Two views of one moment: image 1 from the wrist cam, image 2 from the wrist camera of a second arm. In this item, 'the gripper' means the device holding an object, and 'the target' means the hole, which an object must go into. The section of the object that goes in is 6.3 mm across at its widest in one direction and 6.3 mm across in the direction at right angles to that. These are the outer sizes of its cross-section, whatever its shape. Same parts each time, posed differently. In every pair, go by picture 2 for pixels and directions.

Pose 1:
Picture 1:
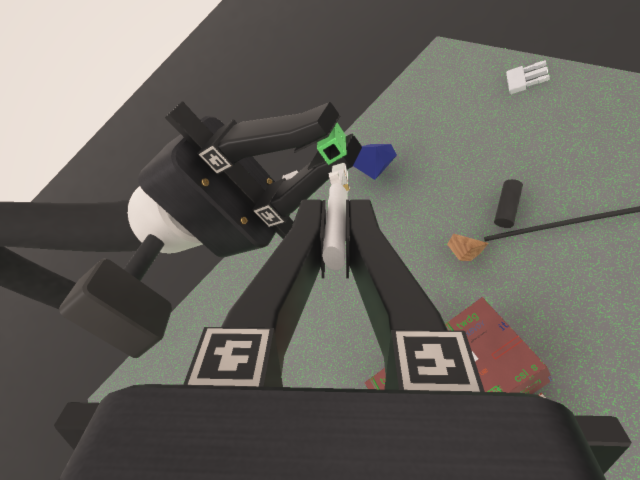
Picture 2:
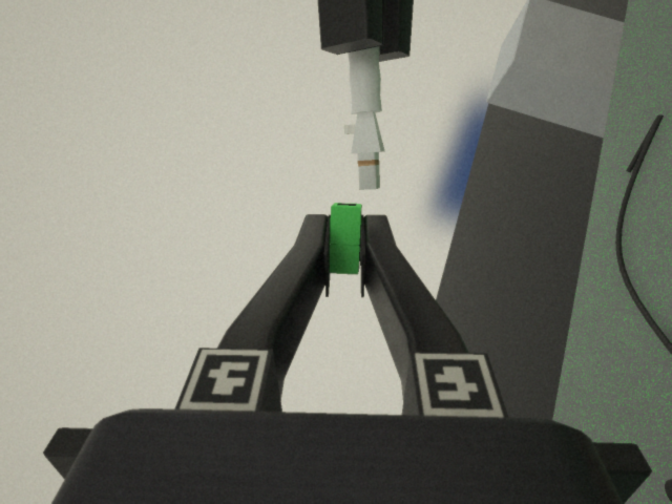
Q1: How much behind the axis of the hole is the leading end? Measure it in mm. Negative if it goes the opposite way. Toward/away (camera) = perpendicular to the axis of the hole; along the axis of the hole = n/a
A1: -0.4

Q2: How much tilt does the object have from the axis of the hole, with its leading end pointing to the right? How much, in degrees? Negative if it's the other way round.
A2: 5

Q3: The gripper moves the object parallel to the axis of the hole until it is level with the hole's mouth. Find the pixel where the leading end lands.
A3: (369, 205)

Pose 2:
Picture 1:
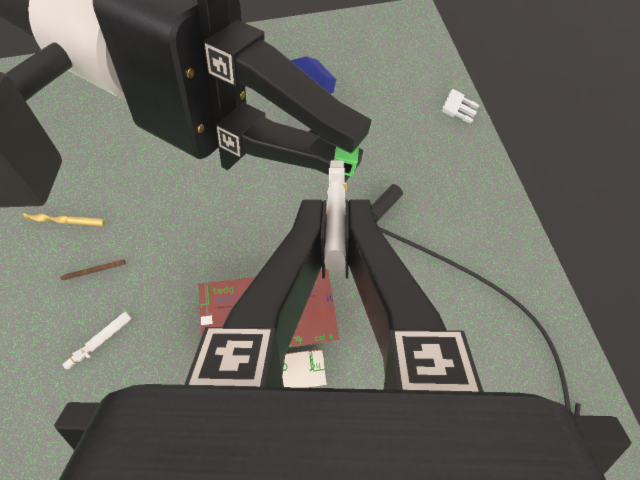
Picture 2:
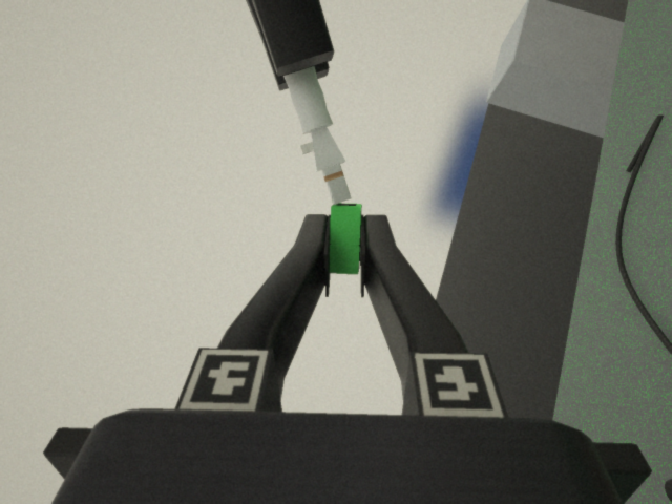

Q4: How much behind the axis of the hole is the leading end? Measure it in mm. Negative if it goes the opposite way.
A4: -3.8

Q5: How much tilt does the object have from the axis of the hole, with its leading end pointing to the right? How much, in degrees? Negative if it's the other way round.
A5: 20

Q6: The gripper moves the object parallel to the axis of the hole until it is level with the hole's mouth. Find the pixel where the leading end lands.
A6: (341, 205)

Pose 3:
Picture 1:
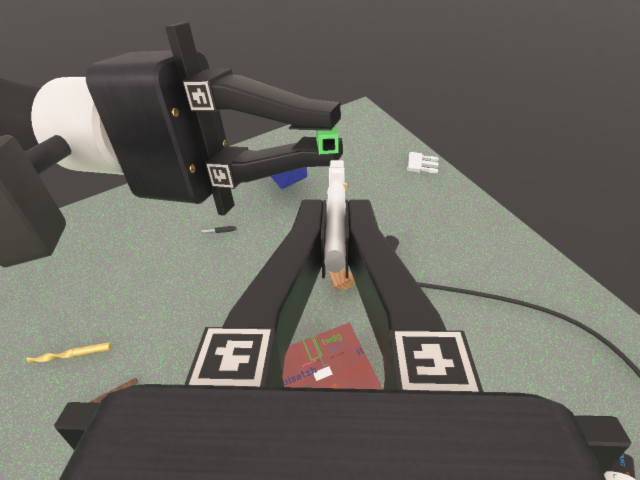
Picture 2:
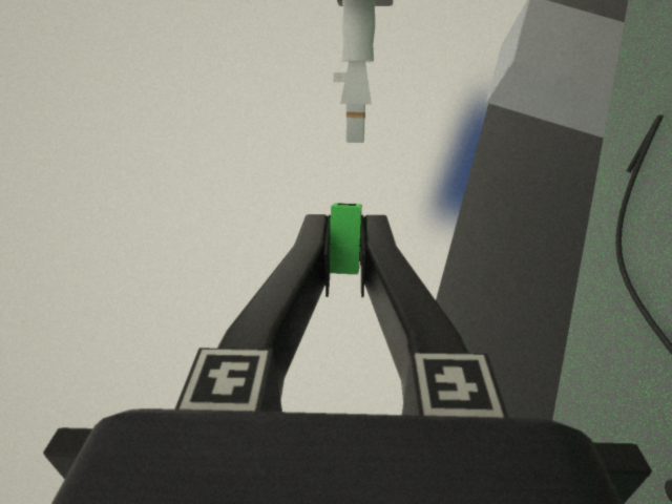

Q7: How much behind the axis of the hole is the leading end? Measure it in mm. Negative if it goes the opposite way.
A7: 1.7

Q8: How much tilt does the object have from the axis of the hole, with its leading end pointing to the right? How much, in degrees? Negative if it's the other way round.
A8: 0

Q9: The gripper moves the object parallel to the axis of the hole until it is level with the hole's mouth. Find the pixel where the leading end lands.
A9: (352, 204)

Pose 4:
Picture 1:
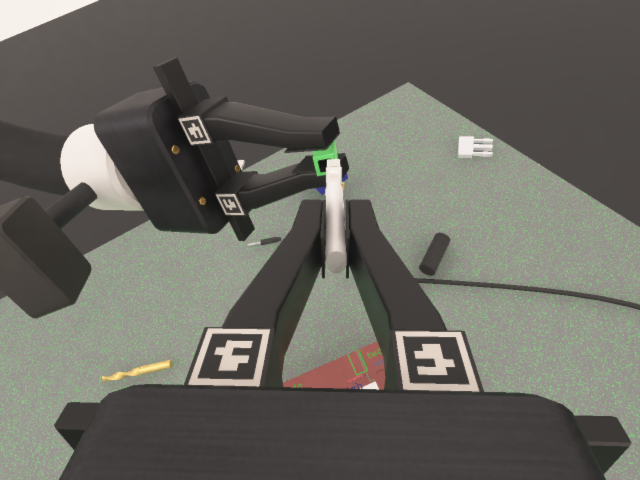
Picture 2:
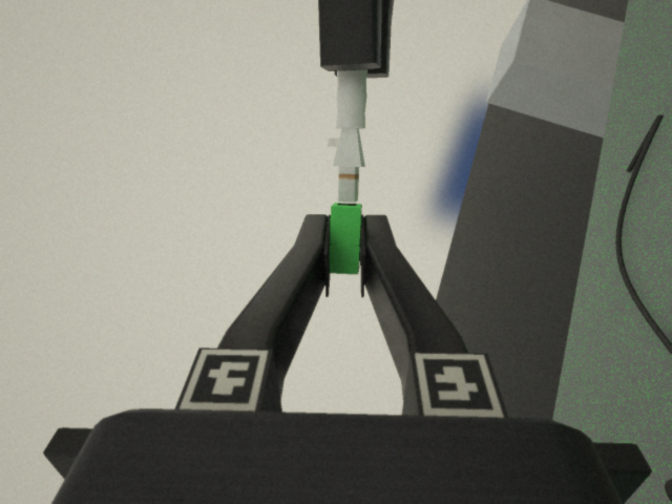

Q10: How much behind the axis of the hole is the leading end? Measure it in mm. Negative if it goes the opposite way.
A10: 3.8

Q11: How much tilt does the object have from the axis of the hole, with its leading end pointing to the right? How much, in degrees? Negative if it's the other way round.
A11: 0

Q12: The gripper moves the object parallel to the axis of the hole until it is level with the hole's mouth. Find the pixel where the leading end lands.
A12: (348, 203)

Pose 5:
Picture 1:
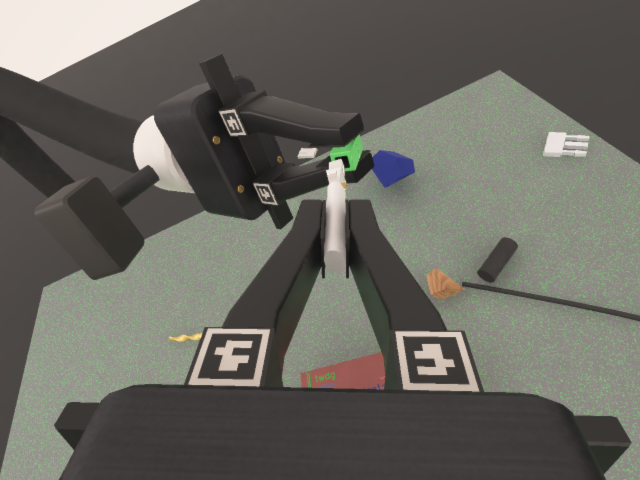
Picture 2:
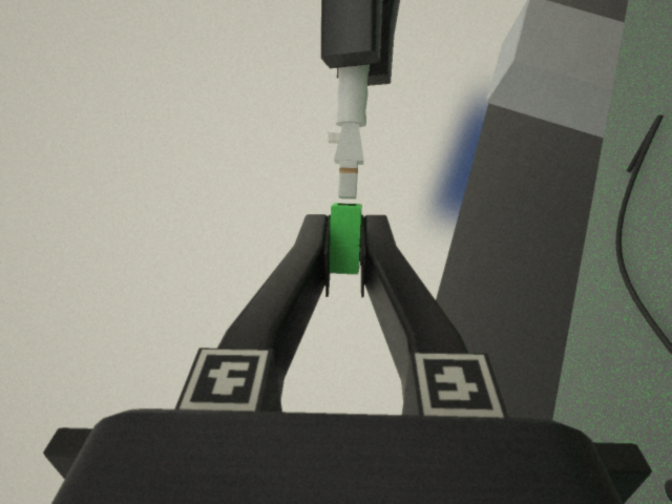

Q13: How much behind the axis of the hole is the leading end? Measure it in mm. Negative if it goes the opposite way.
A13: -2.3

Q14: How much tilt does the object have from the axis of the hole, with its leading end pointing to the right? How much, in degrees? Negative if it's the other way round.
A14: -1

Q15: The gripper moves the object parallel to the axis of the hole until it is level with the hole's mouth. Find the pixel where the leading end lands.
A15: (347, 205)
